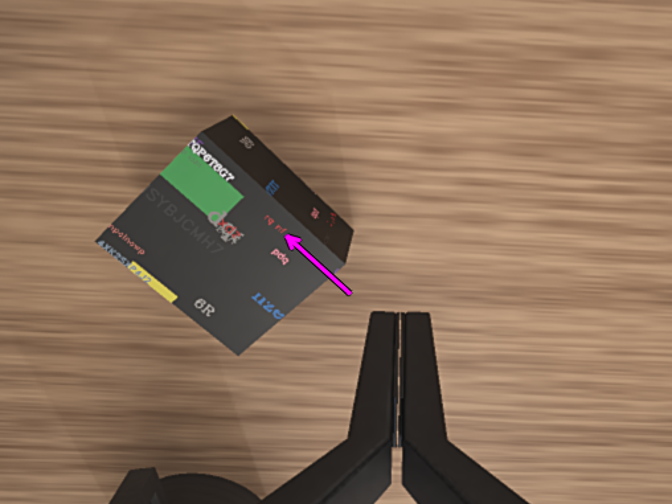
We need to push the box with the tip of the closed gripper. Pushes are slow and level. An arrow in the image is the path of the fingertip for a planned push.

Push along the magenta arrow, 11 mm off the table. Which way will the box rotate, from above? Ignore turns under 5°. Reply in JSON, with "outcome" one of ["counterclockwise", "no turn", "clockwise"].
{"outcome": "counterclockwise"}
